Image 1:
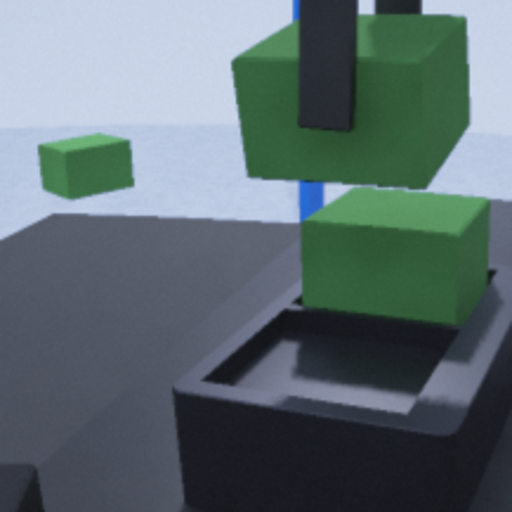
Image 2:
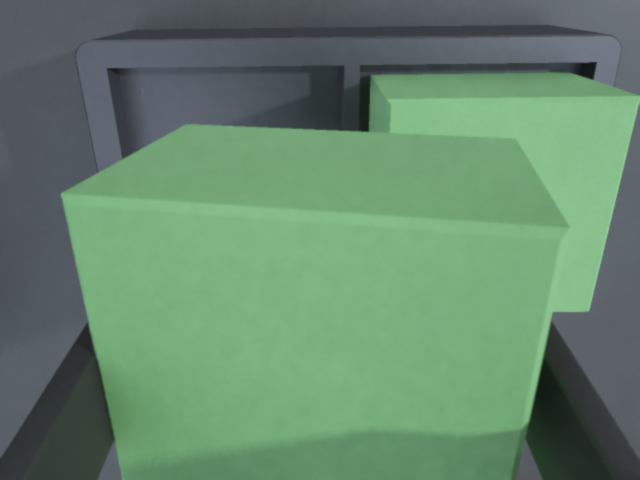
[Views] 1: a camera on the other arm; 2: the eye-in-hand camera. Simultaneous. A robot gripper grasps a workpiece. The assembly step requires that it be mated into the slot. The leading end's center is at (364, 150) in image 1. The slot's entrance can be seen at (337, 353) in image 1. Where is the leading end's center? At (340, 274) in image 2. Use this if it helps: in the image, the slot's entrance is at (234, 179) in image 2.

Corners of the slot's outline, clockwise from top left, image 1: (199, 381), (284, 308), (460, 330), (407, 413)
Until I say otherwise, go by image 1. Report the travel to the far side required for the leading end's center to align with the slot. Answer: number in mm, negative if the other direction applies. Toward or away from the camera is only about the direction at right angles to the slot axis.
-21.6
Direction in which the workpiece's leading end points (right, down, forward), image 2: [0.18, -0.41, 0.89]
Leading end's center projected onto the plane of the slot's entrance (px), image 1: (365, 321)
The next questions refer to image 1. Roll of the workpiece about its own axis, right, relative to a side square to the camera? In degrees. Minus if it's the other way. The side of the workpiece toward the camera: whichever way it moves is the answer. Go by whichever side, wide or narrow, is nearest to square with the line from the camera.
-20
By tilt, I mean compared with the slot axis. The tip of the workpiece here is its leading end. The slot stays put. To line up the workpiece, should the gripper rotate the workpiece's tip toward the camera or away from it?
Rotate the tip 10° toward the camera.
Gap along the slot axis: 46.9 mm
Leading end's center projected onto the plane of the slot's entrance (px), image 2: (331, 177)
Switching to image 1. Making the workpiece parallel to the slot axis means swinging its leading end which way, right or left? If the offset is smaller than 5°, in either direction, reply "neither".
neither
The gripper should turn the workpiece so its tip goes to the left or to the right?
So the tip goes to the left.
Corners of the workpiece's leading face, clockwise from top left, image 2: (194, 128), (507, 142), (468, 401), (218, 370)
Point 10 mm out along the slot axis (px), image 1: (337, 316)
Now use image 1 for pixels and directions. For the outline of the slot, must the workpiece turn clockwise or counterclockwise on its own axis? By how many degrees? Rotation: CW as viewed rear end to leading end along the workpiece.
Counterclockwise, 1°
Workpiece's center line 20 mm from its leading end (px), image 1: (358, 75)
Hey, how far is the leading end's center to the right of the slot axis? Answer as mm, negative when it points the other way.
7.3
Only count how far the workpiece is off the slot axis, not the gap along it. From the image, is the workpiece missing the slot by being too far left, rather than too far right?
No
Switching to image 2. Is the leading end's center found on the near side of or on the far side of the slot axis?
Near side
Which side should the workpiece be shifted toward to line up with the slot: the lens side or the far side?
the far side
